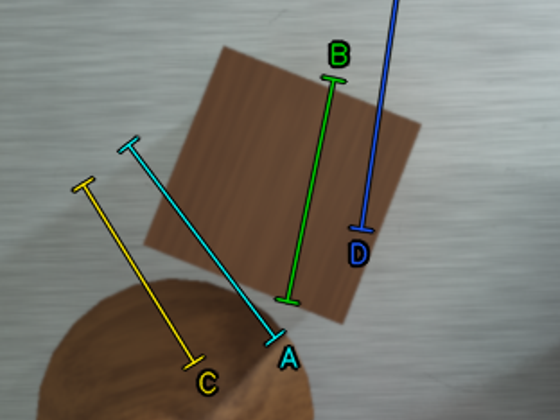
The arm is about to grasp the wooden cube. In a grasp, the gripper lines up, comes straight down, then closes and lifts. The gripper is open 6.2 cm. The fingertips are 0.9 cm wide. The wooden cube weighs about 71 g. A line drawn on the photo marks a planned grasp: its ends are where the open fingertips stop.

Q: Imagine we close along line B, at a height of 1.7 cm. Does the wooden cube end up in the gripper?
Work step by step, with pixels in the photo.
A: Open fingertips: (287, 301) and (333, 79)
Way in: clear.
The fingers overlap it by 3.2 cm from their tips.
Width at the pads: 5.2 cm
Once gripped, the pads press on it about 10° from head-on.
Weight: about 71 g
Center of mass: (292, 178), 0.5 cm horizontally from the middle of where it's gripped
The pads can hold that.
Answer: Yes.
